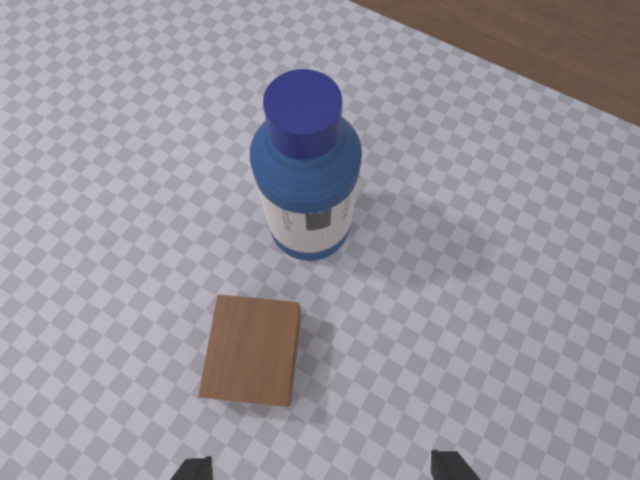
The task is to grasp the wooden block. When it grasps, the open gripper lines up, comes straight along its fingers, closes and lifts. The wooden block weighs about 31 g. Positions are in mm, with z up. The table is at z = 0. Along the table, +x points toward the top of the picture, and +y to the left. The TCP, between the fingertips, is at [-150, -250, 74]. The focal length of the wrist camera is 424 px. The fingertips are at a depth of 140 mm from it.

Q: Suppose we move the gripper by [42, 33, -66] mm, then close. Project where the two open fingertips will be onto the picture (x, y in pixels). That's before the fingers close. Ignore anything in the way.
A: [187, 354] and [328, 351]

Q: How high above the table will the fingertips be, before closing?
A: 8 mm

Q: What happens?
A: It's held firmly, and lifts cleanly.

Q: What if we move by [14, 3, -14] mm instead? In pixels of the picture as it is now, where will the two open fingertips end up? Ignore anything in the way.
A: [216, 418] and [409, 413]

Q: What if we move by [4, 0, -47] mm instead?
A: [239, 439] and [403, 435]

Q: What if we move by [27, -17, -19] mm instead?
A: [272, 383] and [454, 378]
